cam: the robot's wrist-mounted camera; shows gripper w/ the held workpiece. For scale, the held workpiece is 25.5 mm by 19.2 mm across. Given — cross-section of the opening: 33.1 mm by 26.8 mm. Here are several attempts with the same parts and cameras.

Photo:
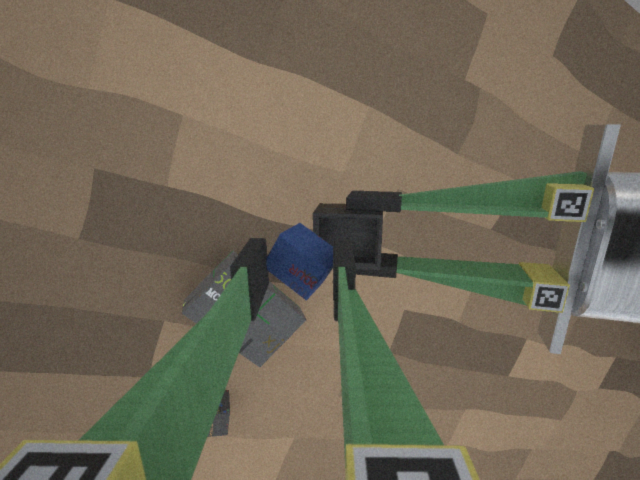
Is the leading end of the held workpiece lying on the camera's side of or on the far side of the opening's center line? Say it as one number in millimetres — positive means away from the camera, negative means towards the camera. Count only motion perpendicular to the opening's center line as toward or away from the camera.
-0.3
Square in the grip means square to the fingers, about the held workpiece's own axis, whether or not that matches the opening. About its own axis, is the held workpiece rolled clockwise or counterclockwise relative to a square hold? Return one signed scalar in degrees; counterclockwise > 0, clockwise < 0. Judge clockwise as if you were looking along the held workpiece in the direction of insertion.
-32
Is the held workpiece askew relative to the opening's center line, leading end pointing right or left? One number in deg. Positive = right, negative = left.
13
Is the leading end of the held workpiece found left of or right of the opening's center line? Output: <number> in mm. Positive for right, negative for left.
-15.5
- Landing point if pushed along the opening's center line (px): (321, 232)

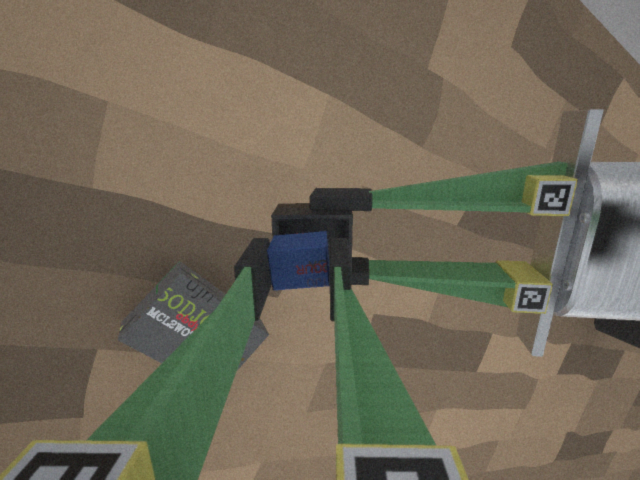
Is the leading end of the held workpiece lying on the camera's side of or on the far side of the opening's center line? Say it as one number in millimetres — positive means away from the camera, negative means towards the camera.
1.7
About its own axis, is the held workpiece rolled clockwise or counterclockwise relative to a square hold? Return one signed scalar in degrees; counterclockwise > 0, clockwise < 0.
5
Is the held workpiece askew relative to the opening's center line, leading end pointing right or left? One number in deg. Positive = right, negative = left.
0
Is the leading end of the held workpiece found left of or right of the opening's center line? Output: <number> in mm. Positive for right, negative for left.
-4.6
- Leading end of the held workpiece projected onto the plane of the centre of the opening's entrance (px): (302, 249)

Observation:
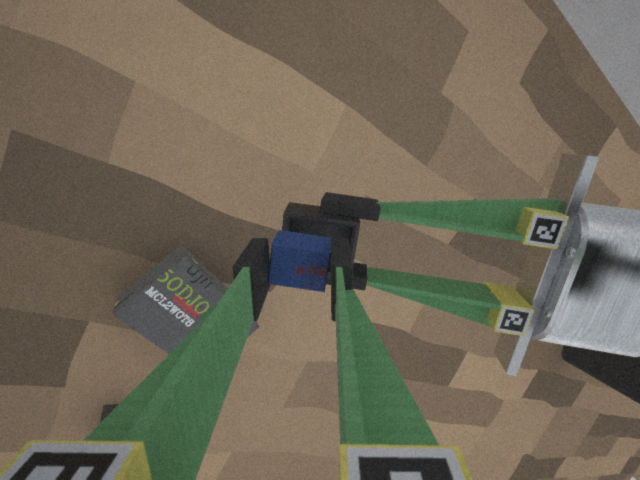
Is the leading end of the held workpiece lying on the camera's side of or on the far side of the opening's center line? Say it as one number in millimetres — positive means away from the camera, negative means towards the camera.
-1.1
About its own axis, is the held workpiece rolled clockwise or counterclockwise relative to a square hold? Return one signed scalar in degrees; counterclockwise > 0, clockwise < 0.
-9
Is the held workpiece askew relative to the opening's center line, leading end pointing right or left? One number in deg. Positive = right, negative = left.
1
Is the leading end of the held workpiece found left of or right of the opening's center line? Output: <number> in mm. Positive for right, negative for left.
-7.4
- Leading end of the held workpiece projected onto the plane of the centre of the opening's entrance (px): (304, 244)

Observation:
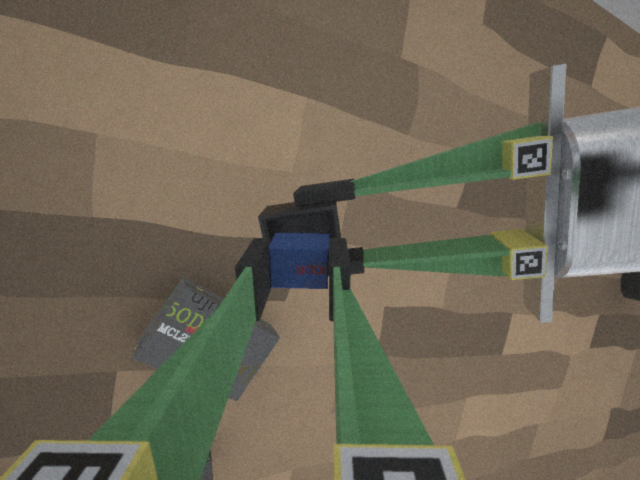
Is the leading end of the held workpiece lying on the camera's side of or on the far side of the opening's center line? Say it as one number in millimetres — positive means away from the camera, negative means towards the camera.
2.0
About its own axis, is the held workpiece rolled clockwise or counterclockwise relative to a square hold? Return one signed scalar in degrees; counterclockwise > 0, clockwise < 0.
-1
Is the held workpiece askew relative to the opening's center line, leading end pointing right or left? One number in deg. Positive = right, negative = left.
0
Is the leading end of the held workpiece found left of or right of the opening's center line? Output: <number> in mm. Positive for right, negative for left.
1.1
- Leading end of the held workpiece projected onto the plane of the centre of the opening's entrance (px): (303, 246)

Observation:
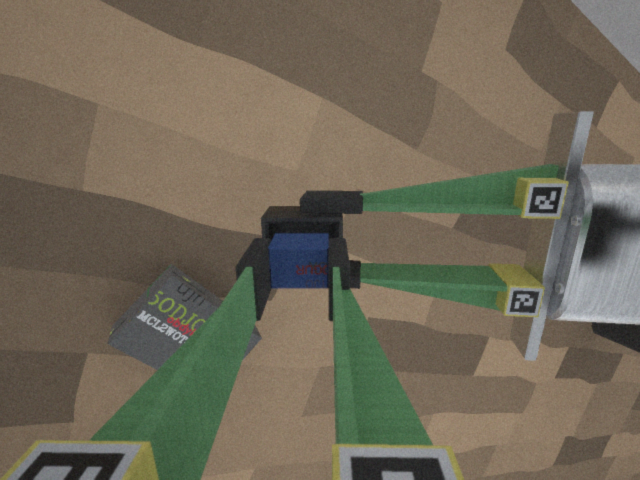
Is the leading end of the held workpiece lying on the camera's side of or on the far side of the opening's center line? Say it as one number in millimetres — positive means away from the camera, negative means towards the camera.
0.0
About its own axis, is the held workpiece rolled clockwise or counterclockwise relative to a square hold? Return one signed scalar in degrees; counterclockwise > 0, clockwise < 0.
0
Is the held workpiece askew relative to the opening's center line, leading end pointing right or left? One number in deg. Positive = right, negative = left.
0
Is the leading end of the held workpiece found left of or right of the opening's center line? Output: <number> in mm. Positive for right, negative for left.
0.0
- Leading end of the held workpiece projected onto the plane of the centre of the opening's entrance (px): (302, 250)
